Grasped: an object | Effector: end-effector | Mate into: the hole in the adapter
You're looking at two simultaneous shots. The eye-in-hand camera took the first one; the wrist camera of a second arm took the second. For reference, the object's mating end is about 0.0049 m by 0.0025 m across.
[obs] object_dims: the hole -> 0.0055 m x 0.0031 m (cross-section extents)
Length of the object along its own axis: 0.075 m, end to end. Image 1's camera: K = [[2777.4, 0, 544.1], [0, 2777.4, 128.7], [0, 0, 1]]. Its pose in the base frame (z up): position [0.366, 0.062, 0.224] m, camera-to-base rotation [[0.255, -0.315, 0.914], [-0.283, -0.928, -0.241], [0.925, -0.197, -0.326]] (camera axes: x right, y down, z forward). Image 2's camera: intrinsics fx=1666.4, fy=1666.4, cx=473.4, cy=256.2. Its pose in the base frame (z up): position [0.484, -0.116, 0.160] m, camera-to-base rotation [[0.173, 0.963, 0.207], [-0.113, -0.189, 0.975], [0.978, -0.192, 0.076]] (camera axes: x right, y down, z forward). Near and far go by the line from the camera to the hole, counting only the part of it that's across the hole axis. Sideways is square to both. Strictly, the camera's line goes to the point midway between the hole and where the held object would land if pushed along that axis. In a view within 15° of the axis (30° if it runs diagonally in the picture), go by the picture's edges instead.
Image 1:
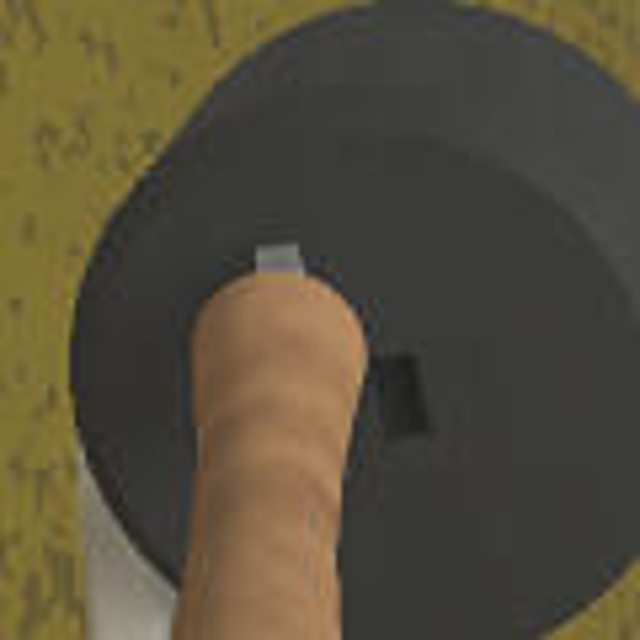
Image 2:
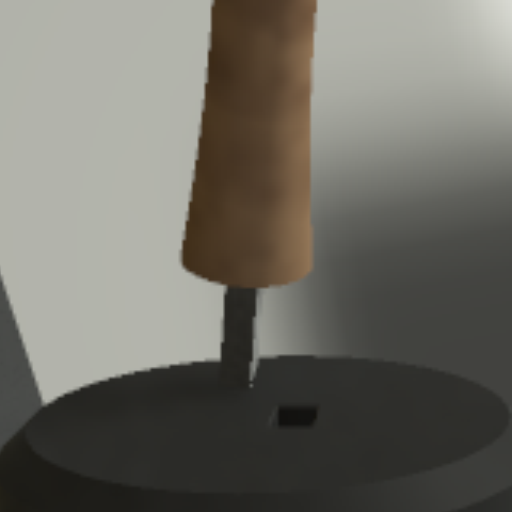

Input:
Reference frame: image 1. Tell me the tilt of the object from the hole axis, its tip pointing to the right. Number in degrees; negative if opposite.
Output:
-10
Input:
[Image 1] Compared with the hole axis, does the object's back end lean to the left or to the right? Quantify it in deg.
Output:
Right, 10°
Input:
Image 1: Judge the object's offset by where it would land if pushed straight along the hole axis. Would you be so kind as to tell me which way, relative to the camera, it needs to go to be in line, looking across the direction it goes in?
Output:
Away from the camera
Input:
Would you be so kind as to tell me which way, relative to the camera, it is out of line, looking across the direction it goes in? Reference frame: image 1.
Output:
Toward the camera
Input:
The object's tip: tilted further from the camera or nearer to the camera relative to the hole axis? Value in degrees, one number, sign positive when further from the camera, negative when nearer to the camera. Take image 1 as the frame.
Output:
-4
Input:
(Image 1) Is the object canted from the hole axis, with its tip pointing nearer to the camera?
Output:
Yes
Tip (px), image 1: x=285, y=278
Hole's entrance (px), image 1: x=398, y=398
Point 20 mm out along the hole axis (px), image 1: x=348, y=528
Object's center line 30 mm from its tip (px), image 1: x=264, y=536
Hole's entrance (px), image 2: x=294, y=415
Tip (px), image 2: x=238, y=375
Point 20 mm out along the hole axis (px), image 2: x=288, y=151
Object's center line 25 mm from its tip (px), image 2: x=259, y=74
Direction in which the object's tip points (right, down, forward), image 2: [-0.11, 0.93, 0.34]
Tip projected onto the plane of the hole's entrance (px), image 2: x=238, y=383
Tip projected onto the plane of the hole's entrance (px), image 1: x=287, y=275
